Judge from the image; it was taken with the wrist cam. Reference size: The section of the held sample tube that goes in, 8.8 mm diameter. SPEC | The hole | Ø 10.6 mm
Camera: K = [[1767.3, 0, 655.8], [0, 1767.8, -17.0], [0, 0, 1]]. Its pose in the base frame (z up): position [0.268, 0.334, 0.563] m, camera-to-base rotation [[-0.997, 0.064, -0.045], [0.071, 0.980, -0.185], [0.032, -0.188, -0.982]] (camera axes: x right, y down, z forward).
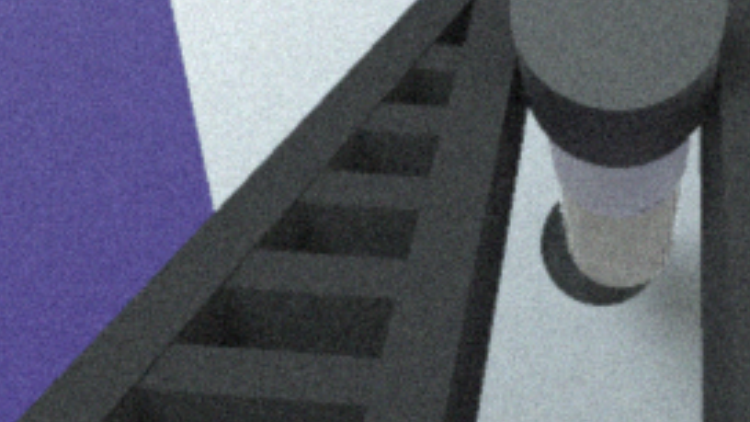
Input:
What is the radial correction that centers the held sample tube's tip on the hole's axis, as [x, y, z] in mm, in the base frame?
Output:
[1.5, 0.2, 0.0]
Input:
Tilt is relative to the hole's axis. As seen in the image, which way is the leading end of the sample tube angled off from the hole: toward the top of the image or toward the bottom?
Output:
bottom
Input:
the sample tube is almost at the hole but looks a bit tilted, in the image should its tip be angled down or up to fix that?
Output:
its tip should be angled up.
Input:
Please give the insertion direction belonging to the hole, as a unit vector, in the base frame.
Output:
[0.00, 0.00, -1.00]
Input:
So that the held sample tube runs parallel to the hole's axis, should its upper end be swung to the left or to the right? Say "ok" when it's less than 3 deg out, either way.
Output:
ok
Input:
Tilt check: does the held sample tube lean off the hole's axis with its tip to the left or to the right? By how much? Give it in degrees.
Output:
right, 0.9 deg
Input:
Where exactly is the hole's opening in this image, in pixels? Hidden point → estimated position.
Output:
(601, 243)
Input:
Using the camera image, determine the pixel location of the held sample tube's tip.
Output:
(621, 234)
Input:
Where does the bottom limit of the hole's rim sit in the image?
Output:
(601, 306)
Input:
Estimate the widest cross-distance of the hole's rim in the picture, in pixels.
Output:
125 px
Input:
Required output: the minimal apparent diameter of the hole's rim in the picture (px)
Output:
122 px
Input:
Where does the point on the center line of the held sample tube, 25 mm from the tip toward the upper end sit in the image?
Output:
(620, 165)
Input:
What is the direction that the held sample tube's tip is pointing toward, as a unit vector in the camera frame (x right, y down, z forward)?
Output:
[-0.02, 0.32, 0.95]
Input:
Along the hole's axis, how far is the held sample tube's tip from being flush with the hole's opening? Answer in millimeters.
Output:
Unclear from nearly end-on: about 0 to 14 mm. A side view would settle it.
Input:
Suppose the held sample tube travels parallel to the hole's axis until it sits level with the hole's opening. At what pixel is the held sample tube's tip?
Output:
(619, 239)
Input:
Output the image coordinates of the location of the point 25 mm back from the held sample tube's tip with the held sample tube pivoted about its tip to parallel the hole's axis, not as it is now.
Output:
(625, 216)
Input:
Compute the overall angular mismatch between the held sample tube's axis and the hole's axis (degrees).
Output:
8.0 deg
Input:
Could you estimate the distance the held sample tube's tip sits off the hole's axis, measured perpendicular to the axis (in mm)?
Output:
1.6 mm
